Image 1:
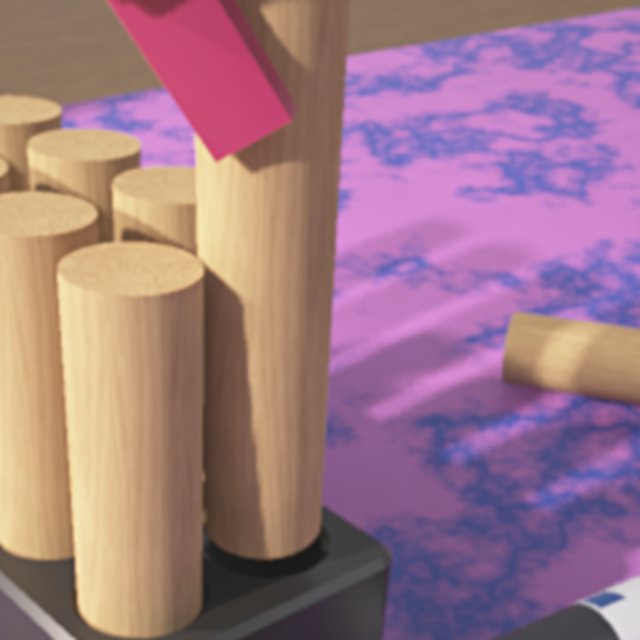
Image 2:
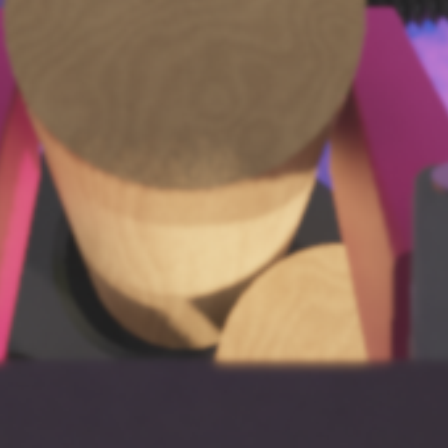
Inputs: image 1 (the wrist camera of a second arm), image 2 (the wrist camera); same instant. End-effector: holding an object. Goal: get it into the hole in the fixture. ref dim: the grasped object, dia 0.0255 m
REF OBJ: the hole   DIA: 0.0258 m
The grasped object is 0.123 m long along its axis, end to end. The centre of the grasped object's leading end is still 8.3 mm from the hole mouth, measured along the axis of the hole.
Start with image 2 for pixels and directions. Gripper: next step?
Swing the object's rear end 6° left, pivoting on its tip. Shift the object 4.9 mm left. Then push it straight in.
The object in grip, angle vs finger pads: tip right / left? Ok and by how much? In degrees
0°
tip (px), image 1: [262, 520]
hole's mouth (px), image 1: [266, 540]
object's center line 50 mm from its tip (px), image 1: [265, 316]
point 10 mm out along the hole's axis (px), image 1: [268, 502]
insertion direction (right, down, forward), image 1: [-0.05, 0.83, 0.56]
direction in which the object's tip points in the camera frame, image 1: [-0.03, 0.77, 0.64]
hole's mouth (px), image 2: [155, 255]
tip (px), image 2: [184, 248]
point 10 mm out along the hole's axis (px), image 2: [146, 245]
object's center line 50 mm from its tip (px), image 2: [184, 184]
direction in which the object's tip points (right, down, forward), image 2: [0.00, 0.39, 0.92]
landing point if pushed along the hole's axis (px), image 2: [190, 256]
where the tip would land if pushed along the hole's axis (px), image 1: [260, 552]
